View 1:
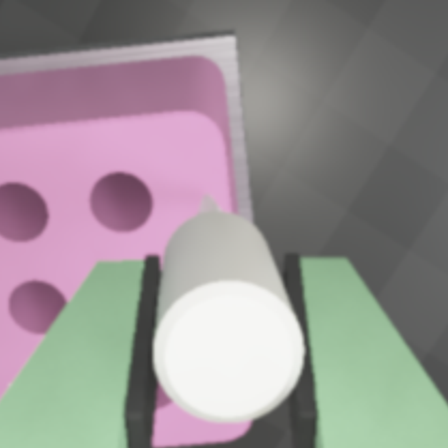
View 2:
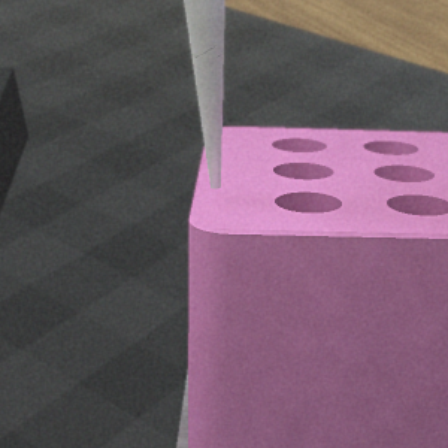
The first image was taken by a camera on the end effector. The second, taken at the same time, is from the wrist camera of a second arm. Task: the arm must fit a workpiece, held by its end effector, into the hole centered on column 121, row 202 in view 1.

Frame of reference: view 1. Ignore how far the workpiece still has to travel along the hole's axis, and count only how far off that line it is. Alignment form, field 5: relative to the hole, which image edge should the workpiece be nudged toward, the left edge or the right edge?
Left edge
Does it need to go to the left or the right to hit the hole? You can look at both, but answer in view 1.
left
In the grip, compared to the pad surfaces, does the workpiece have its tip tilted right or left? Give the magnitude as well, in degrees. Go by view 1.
3 degrees left
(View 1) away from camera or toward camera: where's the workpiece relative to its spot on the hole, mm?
toward camera, 5 mm
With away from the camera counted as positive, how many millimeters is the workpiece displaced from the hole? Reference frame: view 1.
-5 mm
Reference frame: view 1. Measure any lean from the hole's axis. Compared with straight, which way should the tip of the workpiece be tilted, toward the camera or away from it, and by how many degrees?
Toward the camera, 10°
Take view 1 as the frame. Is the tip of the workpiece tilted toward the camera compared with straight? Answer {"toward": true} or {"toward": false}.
{"toward": false}
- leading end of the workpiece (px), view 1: (207,198)
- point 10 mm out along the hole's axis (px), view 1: (115,223)
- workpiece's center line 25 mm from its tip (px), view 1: (211,227)
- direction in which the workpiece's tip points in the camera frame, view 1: [-0.05, -0.35, 0.94]
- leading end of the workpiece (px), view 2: (215,186)
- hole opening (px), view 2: (308,202)
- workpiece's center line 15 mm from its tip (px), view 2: (210,98)
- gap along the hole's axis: 2 mm
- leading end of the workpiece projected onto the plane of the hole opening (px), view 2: (215,200)
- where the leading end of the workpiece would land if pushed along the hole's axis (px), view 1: (207,194)
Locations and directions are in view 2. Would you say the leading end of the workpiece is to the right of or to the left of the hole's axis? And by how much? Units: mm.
15 mm left
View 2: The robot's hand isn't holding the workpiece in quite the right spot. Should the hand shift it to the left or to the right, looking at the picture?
It should shift it to the right.
